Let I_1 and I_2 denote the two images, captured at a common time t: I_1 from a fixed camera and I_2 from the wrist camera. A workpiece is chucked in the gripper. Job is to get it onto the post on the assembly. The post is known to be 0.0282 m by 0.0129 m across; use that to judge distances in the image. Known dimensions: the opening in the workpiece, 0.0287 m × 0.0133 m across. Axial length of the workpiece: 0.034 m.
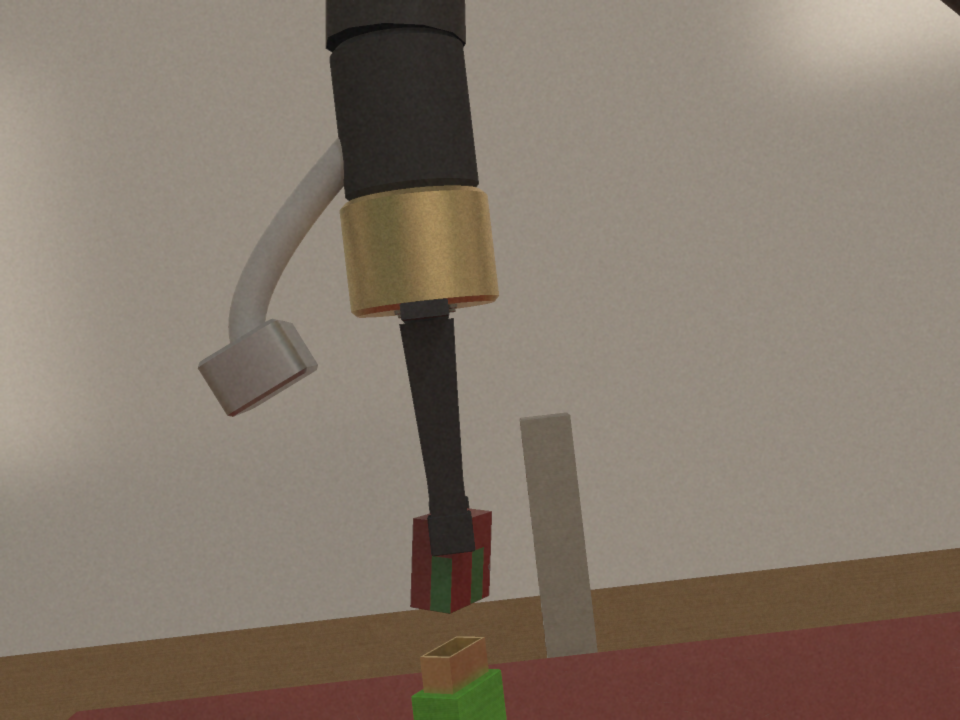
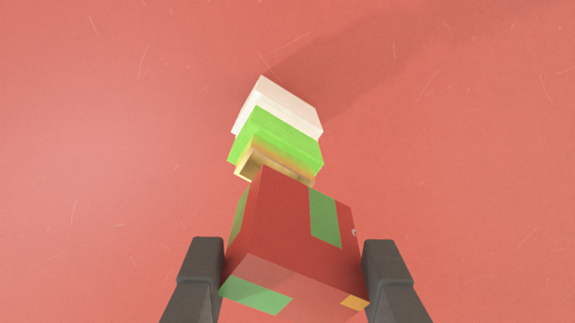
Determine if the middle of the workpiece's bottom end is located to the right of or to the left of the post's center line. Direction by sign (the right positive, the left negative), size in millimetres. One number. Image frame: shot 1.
1.1

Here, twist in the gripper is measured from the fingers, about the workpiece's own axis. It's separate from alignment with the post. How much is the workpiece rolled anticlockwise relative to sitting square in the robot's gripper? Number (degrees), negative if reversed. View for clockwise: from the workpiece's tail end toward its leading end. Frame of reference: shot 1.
-29

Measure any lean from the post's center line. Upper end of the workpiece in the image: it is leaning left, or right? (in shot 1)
right

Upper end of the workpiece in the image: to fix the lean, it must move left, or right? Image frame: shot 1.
left

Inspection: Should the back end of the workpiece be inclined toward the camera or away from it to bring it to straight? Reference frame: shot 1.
The back end should be inclined 2° away from the camera.

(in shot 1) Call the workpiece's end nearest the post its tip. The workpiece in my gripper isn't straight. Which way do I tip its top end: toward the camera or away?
Away from the camera.

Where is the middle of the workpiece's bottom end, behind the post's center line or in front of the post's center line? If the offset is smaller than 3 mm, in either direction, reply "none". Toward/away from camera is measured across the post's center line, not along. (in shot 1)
behind

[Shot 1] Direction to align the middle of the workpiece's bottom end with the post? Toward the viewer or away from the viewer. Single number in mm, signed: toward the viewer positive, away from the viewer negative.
6.8
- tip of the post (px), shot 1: (453, 646)
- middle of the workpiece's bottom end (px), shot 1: (450, 601)
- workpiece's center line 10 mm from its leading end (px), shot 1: (451, 576)
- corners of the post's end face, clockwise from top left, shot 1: (419, 657), (456, 636), (484, 636), (449, 657)
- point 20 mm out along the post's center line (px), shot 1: (447, 595)
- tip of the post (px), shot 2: (274, 178)
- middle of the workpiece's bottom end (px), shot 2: (294, 203)
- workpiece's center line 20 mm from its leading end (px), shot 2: (293, 251)
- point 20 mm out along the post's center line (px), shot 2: (273, 207)
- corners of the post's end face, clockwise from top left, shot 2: (250, 146), (315, 182), (297, 206), (233, 173)
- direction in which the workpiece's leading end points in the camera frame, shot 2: [0.03, -0.55, 0.84]
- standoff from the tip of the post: 15.8 mm
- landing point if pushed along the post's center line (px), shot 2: (292, 180)
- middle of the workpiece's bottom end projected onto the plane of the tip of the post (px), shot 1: (455, 642)
